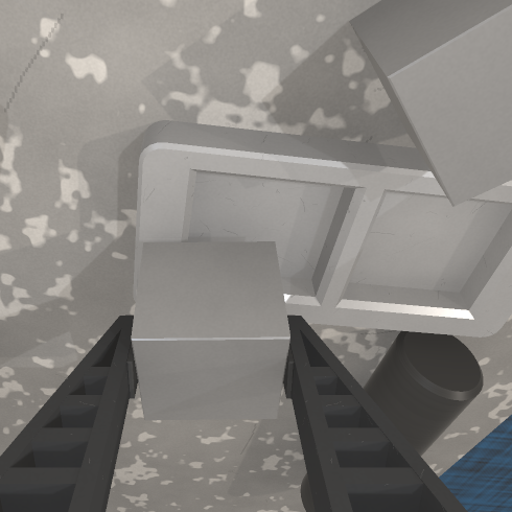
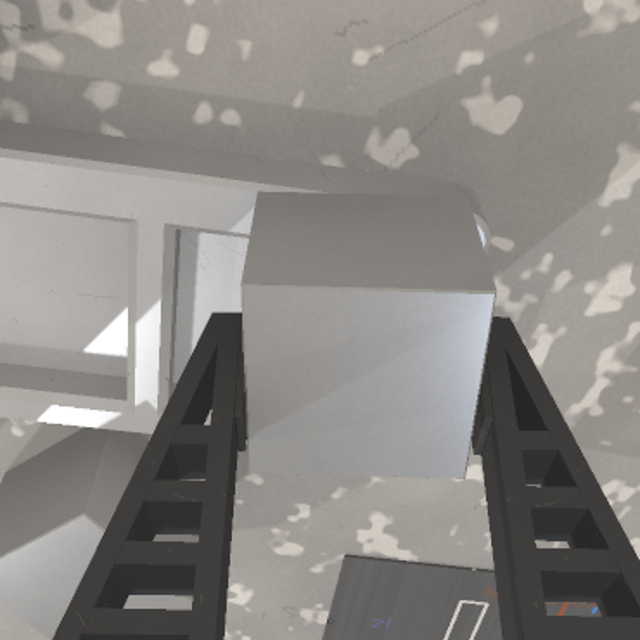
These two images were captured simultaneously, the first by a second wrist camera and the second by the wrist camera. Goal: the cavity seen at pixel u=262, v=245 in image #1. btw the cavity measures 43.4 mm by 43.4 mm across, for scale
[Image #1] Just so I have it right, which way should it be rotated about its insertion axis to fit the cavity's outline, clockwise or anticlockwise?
Clockwise
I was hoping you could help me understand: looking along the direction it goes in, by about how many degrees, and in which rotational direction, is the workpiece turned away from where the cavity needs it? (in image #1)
7.1° counterclockwise
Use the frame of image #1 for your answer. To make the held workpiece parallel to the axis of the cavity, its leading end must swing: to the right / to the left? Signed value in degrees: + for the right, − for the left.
+0.6
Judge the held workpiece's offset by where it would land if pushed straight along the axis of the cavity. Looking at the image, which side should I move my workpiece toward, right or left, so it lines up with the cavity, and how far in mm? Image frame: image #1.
Right, 16.5 mm
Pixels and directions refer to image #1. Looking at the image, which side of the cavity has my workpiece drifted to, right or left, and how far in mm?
Left, 16.5 mm
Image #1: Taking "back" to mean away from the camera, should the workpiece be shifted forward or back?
forward
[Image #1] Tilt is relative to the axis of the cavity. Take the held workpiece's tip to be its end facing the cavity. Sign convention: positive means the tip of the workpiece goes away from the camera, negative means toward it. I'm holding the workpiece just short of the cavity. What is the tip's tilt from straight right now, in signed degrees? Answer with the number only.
-1.5
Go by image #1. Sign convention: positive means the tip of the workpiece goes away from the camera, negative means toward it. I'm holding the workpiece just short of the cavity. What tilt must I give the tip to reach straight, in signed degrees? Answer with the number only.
1.5
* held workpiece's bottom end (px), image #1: (209, 285)
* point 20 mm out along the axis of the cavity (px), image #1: (268, 296)
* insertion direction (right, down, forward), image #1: [0.00, -0.62, 0.78]
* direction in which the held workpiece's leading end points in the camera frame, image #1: [-0.01, -0.64, 0.77]
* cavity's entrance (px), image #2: (277, 342)
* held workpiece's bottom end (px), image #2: (357, 284)
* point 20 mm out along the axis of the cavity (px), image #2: (272, 405)
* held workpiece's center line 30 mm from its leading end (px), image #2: (361, 378)
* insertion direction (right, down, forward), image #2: [0.01, -0.61, 0.79]
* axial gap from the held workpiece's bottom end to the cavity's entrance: 1.7 mm
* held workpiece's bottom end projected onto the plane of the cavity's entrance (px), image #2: (357, 279)
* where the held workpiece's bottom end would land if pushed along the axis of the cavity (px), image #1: (209, 281)
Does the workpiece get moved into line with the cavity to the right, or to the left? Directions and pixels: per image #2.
left
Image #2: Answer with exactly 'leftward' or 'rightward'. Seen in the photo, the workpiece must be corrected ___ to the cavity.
leftward
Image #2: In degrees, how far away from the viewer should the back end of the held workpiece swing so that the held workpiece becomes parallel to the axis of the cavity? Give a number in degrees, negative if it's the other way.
+1.5
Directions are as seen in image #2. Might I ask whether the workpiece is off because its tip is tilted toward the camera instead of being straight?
No
